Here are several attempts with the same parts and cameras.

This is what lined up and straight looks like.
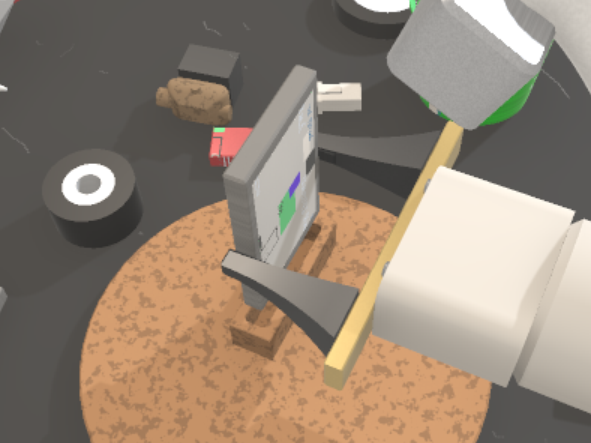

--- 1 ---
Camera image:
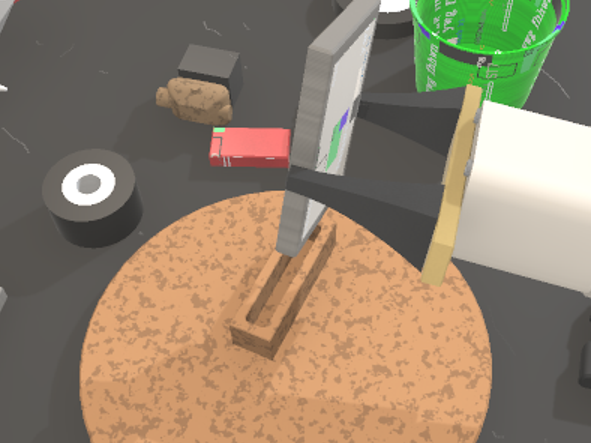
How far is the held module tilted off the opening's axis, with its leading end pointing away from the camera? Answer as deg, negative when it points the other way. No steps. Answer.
-18

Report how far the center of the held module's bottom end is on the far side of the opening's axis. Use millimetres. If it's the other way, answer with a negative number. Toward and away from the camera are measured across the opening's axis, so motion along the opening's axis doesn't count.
1.1

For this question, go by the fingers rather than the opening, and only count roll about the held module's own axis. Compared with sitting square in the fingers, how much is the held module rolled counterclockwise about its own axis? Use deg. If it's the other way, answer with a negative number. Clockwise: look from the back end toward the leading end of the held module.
-7

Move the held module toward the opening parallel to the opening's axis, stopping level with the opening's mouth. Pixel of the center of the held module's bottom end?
[311, 267]

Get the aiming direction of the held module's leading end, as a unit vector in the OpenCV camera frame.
[-0.16, 0.75, 0.64]

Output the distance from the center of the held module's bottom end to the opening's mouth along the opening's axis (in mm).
30.1

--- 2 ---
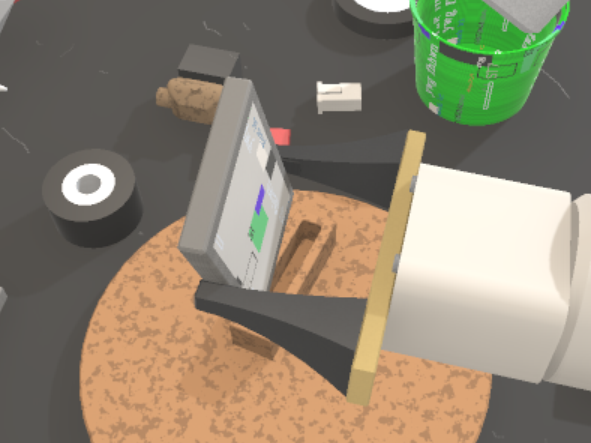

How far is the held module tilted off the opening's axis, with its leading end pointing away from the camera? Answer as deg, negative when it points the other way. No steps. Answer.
13

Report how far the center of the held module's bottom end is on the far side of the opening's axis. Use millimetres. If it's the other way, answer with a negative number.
-16.2

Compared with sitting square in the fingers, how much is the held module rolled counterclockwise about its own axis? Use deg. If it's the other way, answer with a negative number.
-3

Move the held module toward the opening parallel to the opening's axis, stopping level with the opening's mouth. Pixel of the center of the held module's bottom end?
[273, 310]

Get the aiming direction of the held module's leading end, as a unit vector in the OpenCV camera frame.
[0.13, 0.29, 0.95]

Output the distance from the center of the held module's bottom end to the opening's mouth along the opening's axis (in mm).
34.3

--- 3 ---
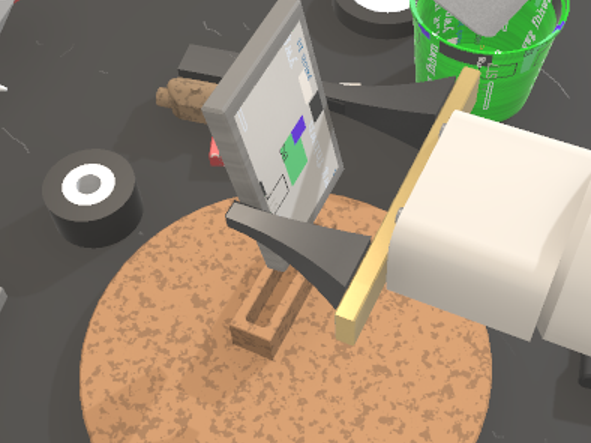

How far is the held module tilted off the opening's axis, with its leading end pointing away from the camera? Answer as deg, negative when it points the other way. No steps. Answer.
-5

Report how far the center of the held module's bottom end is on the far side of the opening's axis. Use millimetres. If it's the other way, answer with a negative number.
1.4

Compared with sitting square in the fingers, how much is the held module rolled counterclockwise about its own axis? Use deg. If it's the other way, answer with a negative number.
0

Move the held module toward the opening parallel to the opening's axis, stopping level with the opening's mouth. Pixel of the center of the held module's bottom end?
[309, 266]

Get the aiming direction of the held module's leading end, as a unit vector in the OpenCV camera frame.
[0.21, 0.57, 0.79]

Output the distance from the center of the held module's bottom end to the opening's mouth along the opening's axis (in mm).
30.6

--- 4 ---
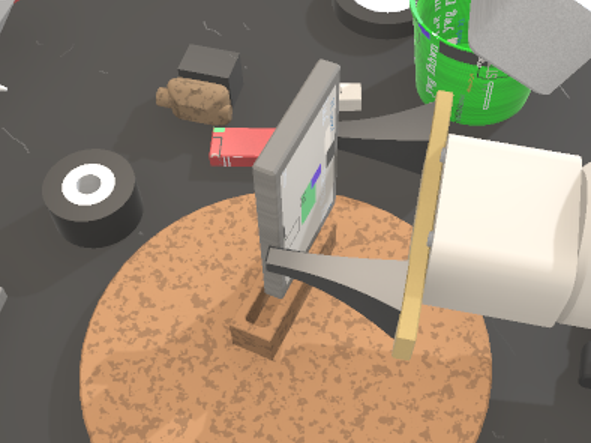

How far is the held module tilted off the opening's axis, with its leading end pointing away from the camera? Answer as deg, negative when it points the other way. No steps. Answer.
1

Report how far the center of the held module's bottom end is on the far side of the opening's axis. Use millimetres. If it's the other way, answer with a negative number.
6.4

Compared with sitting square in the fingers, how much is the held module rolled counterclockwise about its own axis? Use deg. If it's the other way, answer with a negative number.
-13

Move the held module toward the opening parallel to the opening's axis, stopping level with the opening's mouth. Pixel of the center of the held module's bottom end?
[301, 255]

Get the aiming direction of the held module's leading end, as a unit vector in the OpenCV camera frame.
[0.00, 0.51, 0.86]

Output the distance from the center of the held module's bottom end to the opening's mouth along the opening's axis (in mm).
6.2

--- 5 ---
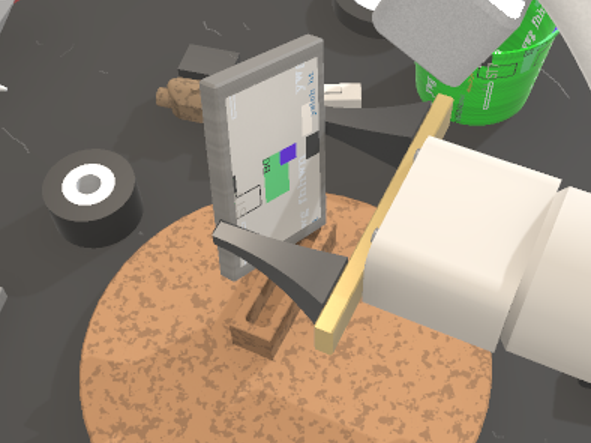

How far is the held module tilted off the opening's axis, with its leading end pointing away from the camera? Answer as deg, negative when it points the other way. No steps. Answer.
-21

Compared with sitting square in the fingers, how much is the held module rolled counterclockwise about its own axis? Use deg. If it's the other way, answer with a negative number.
-15

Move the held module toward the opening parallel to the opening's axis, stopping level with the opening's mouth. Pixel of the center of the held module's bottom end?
[277, 271]

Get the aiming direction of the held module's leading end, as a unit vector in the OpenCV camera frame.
[0.02, 0.79, 0.61]

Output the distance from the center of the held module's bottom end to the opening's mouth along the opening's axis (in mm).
14.6

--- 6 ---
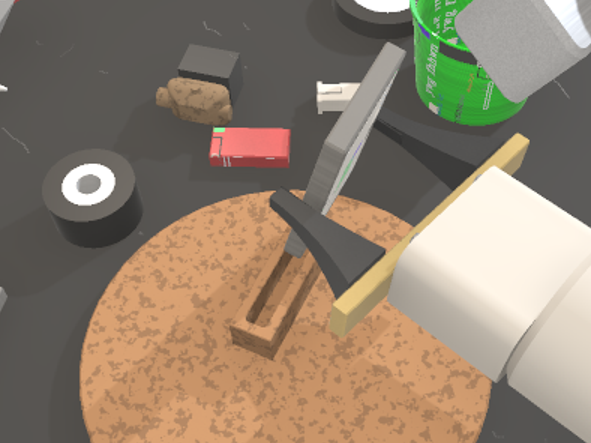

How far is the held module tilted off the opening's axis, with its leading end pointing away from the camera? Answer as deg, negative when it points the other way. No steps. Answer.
7

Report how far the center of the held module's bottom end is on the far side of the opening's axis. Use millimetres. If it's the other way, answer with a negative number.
25.8

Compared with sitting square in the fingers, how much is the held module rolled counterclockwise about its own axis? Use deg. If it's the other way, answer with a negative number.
16

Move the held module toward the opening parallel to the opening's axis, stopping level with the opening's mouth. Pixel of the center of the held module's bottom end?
[319, 213]

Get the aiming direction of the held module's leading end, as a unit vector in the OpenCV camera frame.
[-0.21, 0.41, 0.89]

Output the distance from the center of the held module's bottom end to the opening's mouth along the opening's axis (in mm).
3.0

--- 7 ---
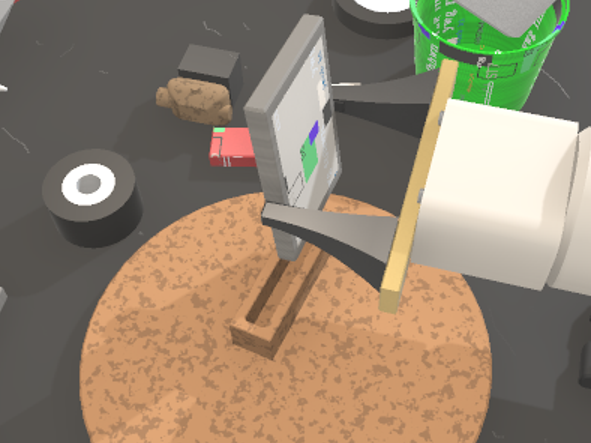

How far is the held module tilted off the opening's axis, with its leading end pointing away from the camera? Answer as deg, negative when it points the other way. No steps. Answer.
-6

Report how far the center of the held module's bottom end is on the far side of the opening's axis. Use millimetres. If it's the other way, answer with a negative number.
20.1

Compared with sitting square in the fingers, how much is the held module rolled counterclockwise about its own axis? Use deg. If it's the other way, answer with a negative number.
-6

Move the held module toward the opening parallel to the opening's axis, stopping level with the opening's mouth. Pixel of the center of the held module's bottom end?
[311, 225]

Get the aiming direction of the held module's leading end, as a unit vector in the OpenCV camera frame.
[0.11, 0.60, 0.79]

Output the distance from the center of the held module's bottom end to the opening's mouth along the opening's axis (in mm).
7.5
